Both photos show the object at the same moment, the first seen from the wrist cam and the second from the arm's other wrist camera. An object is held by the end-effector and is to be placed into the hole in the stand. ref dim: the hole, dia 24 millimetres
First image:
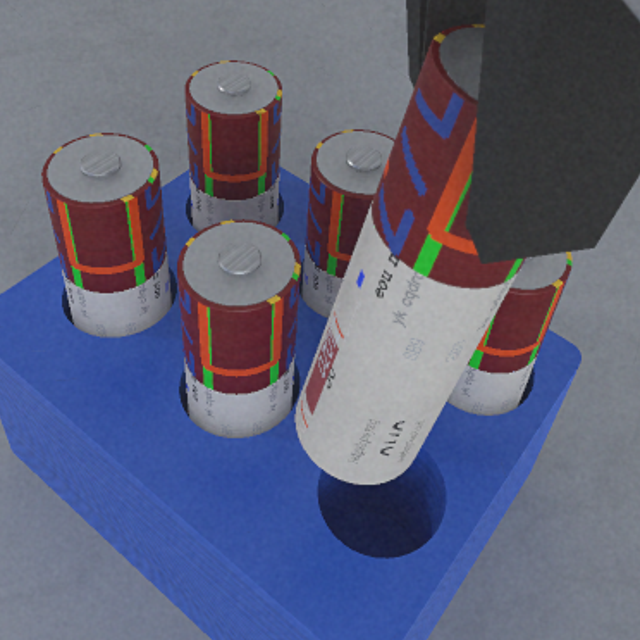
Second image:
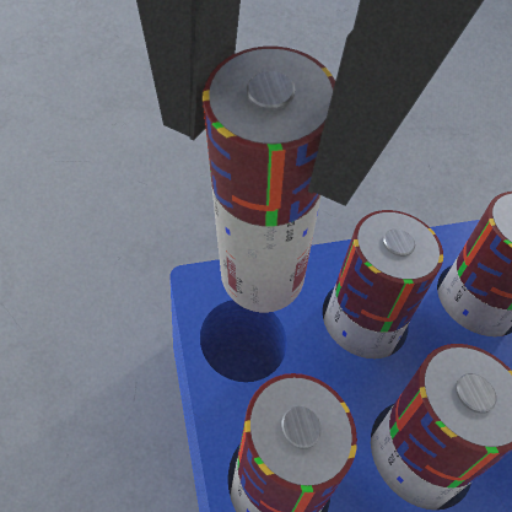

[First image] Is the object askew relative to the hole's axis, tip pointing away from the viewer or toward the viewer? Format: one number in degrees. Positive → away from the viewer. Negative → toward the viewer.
-4
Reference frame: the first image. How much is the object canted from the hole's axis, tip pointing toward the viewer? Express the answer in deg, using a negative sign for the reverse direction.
+4
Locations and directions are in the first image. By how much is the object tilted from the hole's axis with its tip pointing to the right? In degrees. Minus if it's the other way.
-9
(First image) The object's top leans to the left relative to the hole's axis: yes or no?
No
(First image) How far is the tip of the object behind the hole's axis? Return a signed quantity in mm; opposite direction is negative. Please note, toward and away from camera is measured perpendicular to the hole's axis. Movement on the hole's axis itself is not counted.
-2.6
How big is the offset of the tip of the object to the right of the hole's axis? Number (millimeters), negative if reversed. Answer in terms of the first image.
-6.4
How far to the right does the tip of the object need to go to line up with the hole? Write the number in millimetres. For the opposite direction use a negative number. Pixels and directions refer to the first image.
+6.4
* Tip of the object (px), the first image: [358, 424]
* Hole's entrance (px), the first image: [382, 491]
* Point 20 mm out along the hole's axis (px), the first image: [395, 433]
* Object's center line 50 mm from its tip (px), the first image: [460, 202]
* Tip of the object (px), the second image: [262, 272]
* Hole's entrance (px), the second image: [243, 338]
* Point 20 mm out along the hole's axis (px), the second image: [248, 302]
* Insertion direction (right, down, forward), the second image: [-0.01, 0.70, 0.71]
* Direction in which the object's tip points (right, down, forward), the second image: [0.08, 0.58, 0.81]
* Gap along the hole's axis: 24.7 mm
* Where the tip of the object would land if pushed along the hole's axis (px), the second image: [254, 318]
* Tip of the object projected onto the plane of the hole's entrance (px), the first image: [345, 497]
